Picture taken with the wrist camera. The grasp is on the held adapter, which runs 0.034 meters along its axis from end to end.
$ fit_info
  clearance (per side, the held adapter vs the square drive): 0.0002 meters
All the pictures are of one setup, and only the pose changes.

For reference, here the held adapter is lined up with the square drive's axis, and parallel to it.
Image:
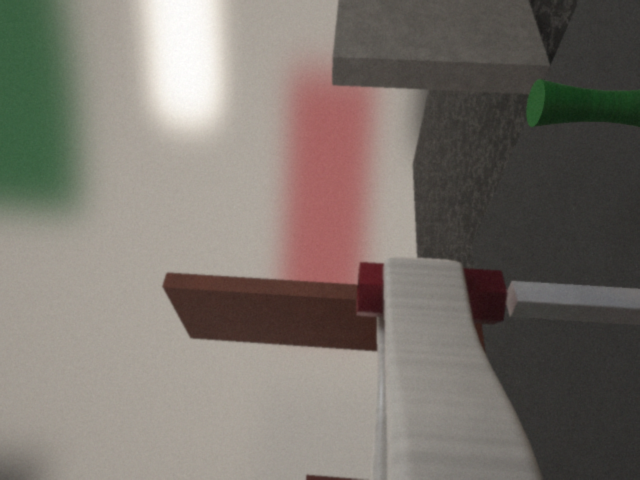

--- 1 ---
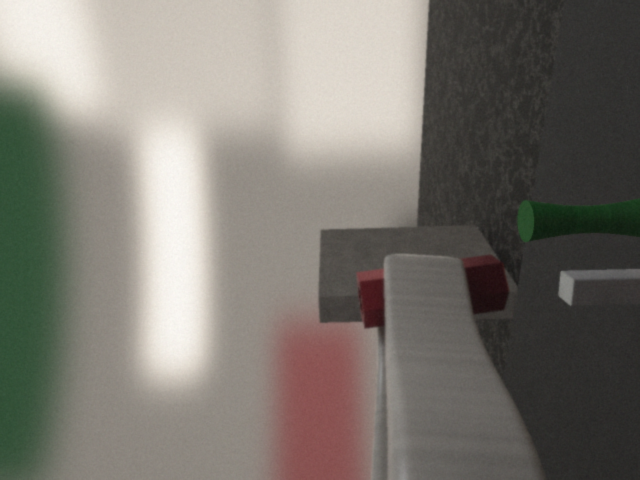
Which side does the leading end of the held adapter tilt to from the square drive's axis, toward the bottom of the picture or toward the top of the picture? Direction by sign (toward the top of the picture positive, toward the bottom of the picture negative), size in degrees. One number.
6.1
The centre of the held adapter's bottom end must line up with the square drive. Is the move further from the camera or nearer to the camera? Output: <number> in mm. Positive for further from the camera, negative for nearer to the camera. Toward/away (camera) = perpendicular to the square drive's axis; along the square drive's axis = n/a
-6
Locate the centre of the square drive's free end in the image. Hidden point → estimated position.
[565, 287]

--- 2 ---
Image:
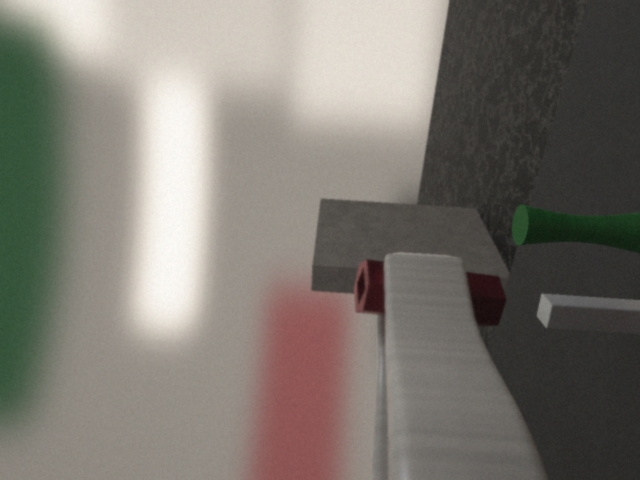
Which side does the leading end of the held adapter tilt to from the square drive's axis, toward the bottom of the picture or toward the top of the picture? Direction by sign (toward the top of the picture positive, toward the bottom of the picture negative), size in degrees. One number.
-2.7
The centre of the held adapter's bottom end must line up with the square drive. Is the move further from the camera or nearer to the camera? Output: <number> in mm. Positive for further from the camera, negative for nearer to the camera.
-3
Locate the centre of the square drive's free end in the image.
[544, 310]

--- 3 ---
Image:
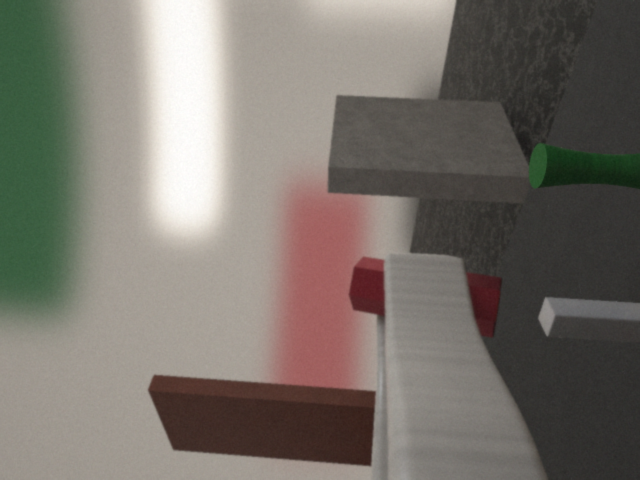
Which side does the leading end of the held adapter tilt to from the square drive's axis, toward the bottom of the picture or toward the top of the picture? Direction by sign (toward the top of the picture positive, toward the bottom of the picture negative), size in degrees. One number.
-6.8
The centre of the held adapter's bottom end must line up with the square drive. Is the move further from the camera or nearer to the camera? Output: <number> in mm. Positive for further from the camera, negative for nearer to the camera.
-3
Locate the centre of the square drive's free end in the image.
[546, 316]

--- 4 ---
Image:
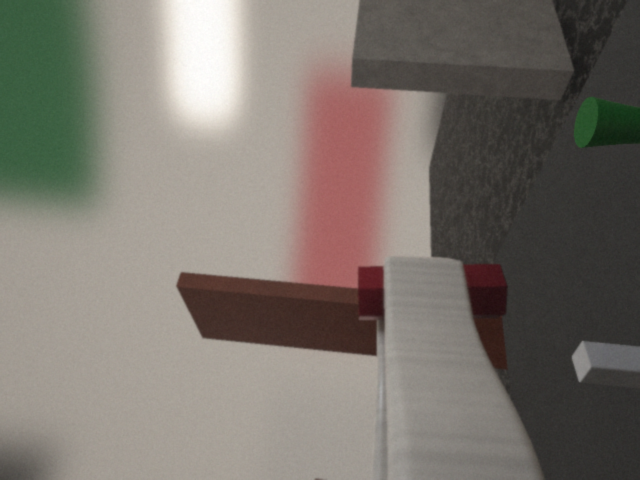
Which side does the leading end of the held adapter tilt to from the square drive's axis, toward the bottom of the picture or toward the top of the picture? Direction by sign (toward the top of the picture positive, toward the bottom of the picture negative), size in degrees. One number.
6.2
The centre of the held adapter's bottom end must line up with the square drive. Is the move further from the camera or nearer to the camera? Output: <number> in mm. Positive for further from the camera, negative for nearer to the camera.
-13
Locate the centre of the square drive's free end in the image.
[581, 361]

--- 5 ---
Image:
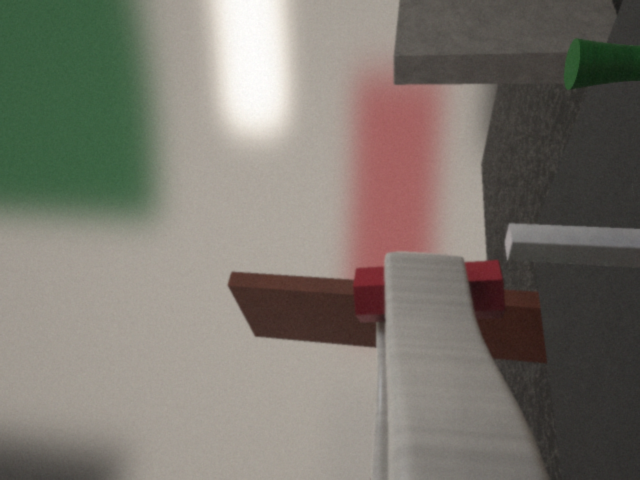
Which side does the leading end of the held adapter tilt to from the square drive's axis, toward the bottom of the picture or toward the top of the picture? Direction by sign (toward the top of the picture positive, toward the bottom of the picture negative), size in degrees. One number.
6.7
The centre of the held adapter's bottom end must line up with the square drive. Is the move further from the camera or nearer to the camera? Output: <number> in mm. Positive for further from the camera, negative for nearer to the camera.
-1
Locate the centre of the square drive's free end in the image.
[508, 241]

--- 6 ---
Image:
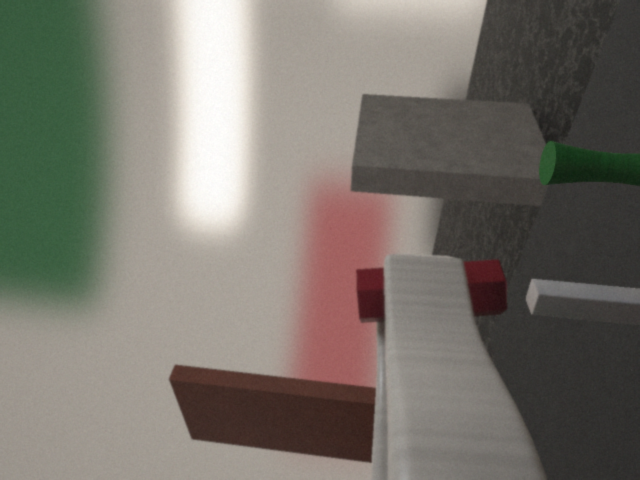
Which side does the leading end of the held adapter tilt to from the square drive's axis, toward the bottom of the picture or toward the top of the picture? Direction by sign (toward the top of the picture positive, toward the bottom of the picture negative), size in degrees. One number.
9.3
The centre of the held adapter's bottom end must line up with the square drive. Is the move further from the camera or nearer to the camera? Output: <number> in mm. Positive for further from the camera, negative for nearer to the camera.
1
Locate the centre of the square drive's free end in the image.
[531, 296]

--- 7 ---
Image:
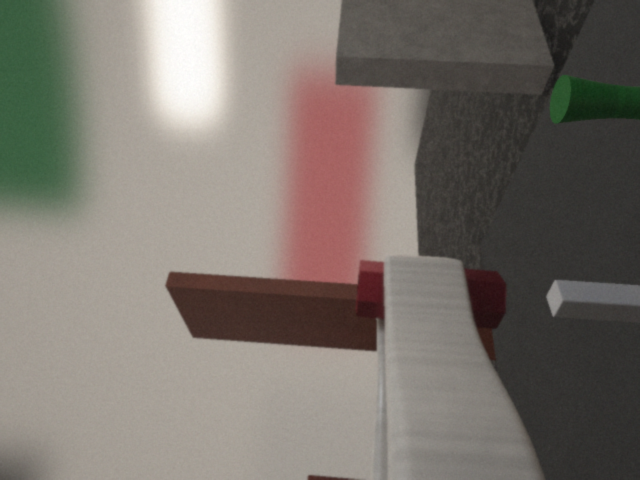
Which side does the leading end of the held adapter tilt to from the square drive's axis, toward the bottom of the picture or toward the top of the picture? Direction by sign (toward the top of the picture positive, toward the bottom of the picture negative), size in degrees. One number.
-1.1
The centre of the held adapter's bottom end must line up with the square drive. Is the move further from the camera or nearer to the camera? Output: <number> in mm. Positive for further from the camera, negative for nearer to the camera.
-4
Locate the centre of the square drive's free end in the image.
[554, 298]
